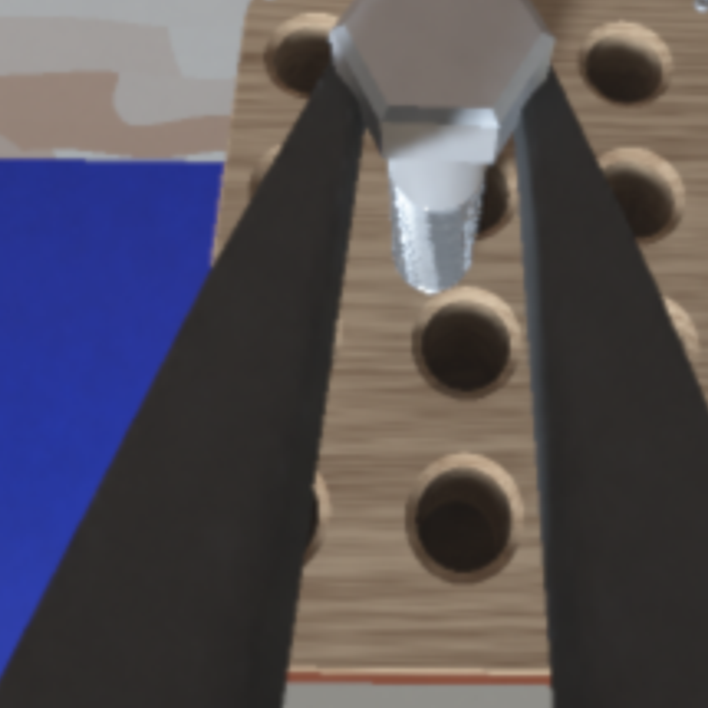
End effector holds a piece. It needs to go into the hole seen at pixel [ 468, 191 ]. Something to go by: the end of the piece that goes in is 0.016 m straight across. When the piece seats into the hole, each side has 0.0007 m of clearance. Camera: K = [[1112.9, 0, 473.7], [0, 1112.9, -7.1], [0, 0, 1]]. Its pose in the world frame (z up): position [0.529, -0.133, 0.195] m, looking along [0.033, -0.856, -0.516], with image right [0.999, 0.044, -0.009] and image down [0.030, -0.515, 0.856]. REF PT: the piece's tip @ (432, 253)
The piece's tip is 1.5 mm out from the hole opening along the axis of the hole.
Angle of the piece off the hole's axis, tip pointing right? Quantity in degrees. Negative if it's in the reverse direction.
0
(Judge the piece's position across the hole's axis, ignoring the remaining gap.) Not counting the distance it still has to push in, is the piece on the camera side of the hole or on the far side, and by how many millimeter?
On the camera side, 14.2 mm.
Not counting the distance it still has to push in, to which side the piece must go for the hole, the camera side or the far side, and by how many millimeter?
To the far side, 14.2 mm.
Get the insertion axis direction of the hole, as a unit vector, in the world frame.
[0.00, -1.00, 0.00]
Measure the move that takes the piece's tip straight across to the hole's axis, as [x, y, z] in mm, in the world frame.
[7.0, 0.0, -13.8]
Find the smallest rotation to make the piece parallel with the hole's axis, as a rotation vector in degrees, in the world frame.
[0, 0, 0]
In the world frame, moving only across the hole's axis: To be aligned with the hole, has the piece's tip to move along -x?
No
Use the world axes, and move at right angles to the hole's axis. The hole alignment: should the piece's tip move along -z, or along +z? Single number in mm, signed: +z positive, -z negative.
-13.8
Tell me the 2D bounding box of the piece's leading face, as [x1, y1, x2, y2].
[396, 218, 468, 289]
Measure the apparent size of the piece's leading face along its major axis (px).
73 px
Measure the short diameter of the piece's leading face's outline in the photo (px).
71 px
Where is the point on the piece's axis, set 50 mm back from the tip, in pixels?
(437, 157)
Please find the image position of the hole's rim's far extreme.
(471, 152)
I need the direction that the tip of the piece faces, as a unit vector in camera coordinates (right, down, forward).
[-0.05, 0.51, 0.86]
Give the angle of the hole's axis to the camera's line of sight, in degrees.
21°
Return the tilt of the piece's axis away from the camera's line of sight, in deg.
17°
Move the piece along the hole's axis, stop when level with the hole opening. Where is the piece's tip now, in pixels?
(432, 256)
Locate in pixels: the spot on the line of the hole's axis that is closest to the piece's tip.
(468, 188)
